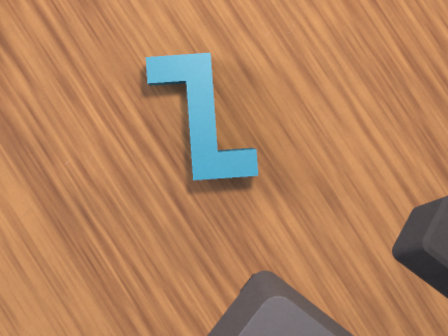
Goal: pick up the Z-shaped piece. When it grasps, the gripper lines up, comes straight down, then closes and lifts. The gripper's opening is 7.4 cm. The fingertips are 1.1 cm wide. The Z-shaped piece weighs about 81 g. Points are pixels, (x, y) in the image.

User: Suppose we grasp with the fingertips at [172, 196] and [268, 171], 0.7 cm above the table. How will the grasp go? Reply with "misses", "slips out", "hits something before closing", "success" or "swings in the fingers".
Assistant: slips out
